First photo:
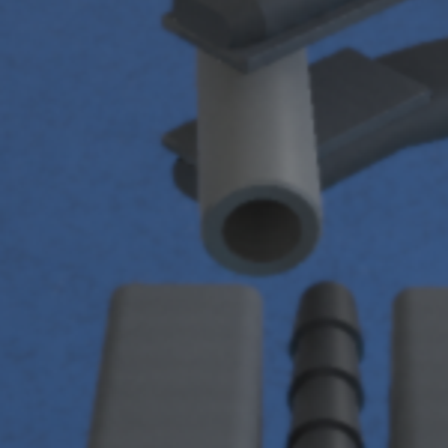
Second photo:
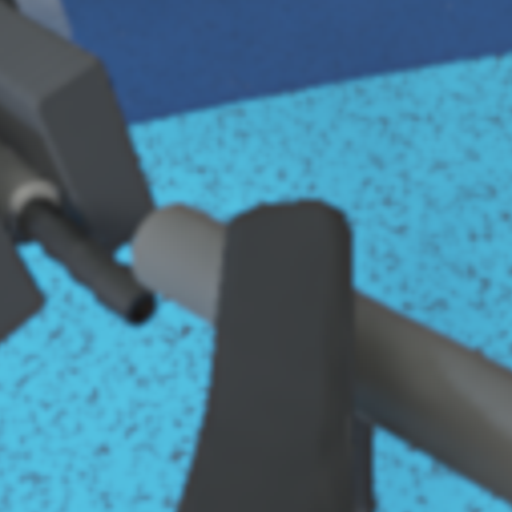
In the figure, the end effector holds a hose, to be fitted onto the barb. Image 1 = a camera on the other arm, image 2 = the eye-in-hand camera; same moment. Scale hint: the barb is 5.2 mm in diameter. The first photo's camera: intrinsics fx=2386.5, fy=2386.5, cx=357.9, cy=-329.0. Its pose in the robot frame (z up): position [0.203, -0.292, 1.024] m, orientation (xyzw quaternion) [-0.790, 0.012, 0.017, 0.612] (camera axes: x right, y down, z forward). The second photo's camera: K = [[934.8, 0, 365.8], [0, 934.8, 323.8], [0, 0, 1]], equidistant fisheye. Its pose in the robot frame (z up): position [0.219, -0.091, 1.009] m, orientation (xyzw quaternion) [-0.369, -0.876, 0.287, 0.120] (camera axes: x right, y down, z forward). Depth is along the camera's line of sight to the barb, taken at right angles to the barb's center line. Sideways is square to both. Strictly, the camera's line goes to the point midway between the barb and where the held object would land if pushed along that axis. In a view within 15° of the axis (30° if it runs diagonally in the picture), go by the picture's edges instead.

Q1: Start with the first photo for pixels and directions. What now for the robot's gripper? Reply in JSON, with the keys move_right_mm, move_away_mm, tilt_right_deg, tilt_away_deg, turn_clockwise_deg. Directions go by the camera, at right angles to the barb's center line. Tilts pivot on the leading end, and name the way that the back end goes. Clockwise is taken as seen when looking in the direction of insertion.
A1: {"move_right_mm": 4.7, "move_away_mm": 5.4, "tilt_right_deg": 4, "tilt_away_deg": 5, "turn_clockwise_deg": 0}
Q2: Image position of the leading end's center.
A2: (261,231)
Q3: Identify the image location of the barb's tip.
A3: (327,305)
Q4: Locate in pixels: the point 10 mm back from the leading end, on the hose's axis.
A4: (256,143)
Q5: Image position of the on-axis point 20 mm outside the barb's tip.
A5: (329,149)
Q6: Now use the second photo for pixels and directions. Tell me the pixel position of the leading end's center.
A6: (167,244)
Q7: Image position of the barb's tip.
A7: (142,309)
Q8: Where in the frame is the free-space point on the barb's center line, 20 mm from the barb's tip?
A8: (282,427)
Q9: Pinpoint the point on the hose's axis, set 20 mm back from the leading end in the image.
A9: (324,332)
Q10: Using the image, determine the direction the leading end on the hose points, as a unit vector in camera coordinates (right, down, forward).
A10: [-0.75, -0.40, 0.53]
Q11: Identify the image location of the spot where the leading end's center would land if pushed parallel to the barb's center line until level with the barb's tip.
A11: (163,241)
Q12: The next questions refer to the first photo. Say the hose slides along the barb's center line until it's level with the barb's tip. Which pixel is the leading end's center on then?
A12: (261,236)
